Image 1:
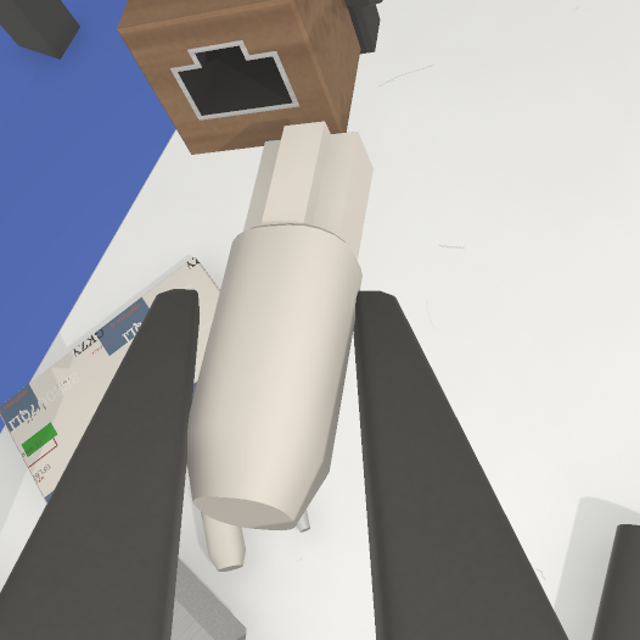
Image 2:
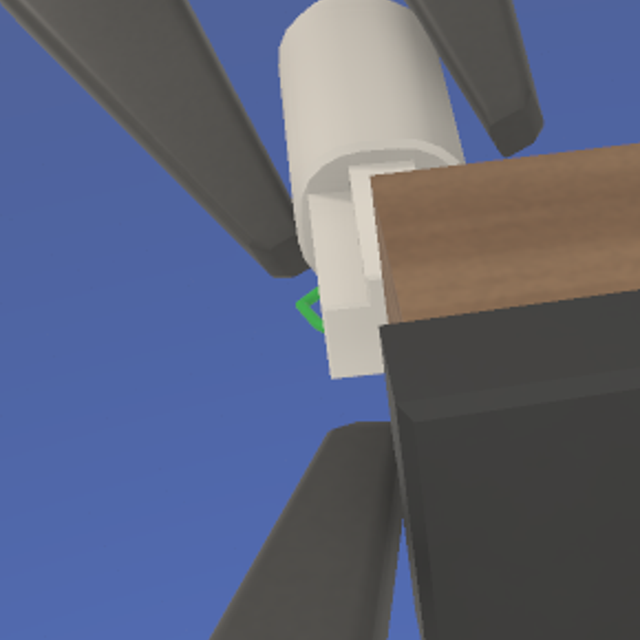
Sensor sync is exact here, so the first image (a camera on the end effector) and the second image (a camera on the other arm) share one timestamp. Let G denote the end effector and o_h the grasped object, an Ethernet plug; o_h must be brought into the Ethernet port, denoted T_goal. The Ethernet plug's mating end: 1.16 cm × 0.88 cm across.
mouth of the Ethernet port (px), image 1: (235, 87)
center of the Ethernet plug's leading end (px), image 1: (319, 153)
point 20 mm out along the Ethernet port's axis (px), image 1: (200, 219)
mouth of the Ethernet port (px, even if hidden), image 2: (543, 283)
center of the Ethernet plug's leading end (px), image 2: (407, 337)
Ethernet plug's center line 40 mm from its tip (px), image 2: (359, 68)
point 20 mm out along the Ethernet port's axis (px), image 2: (490, 124)
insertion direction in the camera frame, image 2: [0.24, 0.72, -0.65]
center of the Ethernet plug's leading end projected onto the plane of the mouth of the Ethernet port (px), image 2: (417, 383)
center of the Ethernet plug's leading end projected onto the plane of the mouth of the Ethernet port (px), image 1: (325, 121)

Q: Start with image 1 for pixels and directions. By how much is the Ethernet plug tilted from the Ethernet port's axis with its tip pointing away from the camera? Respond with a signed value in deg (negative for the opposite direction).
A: -3

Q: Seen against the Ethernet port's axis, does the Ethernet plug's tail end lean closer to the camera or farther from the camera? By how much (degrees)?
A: farther, 3°

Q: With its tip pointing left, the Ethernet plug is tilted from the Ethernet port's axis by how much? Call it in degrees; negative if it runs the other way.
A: -1

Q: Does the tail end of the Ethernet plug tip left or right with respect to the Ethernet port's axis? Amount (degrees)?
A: left, 1°

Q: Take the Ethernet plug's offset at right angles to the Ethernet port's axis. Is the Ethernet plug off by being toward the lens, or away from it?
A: Away from the lens, 2.0 mm.

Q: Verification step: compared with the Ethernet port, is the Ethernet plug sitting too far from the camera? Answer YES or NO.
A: YES
